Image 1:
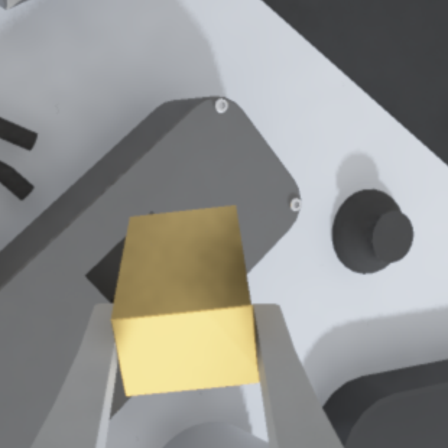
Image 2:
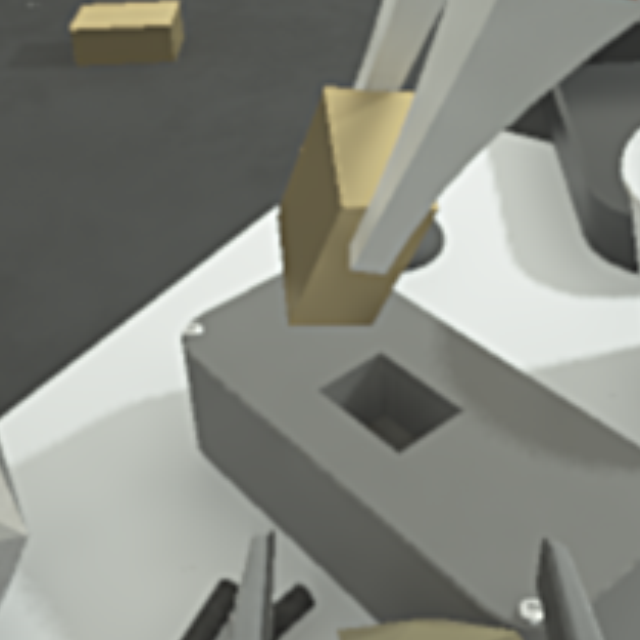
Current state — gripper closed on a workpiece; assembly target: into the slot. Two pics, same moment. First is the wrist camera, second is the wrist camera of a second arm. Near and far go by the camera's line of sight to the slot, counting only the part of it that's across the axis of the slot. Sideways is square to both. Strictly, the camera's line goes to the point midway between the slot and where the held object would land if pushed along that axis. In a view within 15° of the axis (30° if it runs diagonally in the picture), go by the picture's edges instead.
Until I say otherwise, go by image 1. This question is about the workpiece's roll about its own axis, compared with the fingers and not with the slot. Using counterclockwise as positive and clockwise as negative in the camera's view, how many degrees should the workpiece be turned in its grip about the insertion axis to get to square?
-7°

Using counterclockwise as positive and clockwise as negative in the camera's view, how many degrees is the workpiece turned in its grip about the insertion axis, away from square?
+7°

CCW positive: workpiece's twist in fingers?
+7°

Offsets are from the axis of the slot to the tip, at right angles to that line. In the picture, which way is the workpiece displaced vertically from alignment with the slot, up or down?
Up

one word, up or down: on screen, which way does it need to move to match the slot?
down

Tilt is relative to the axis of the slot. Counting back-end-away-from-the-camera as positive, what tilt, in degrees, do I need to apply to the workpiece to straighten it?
13 degrees

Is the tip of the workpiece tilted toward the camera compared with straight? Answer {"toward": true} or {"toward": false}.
{"toward": false}

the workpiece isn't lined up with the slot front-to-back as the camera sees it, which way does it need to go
back, away from the camera

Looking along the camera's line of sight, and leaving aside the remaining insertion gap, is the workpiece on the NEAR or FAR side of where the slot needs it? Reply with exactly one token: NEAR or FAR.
NEAR

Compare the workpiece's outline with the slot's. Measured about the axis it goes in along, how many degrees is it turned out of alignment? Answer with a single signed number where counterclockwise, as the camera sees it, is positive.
-30 degrees

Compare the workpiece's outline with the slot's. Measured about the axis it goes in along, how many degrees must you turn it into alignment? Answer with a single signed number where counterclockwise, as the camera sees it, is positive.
+30 degrees

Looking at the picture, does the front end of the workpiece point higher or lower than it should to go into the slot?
higher
